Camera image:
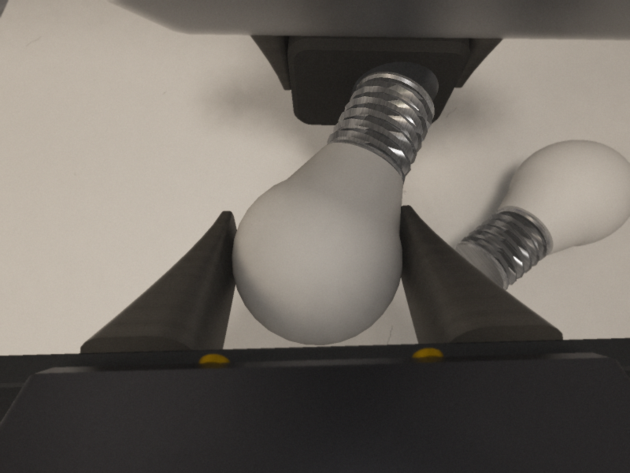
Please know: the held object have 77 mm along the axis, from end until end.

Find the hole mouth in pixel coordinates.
x=394, y=93
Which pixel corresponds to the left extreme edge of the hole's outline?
x=351, y=98
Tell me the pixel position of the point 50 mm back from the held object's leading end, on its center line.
x=324, y=243
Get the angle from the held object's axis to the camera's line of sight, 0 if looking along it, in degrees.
53 degrees
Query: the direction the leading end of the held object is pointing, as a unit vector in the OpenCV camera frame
[0.44, -0.86, 0.24]
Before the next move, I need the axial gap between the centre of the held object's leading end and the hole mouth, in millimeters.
5 mm
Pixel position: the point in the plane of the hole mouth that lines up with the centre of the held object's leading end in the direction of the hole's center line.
x=394, y=89
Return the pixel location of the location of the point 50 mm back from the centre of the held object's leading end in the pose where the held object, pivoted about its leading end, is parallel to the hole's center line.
x=399, y=261
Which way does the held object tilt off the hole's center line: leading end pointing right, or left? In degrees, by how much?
Right, 24 degrees
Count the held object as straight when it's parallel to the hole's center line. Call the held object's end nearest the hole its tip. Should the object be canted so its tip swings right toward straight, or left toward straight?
Left
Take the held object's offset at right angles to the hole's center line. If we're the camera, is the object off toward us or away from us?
toward us
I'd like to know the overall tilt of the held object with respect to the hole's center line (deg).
24 degrees
